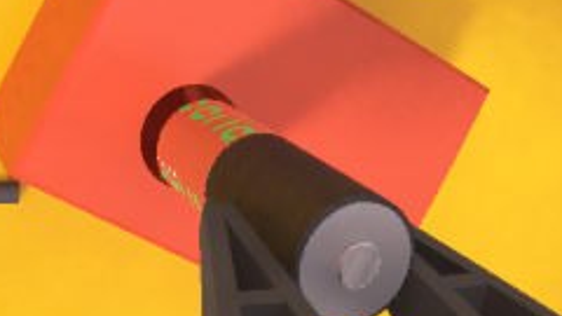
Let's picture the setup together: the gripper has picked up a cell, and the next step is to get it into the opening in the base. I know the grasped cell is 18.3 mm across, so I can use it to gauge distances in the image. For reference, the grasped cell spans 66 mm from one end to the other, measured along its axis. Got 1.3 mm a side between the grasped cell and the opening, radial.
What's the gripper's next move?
It's lined up and straight, so guide it straight in.
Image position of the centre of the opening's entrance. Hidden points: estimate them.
(191, 137)
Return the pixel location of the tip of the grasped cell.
(203, 148)
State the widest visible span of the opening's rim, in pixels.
109 px
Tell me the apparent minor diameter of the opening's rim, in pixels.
98 px
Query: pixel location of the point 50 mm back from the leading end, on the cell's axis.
(311, 229)
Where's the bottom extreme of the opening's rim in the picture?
(188, 189)
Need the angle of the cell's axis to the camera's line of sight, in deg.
23.2°
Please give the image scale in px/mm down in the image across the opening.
5.1
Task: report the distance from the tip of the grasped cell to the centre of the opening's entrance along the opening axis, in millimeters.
6.7 mm
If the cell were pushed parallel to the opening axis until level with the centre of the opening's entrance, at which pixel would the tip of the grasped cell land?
(191, 139)
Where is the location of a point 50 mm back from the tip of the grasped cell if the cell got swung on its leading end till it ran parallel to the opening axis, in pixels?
(315, 234)
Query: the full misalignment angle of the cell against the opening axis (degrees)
1.2°
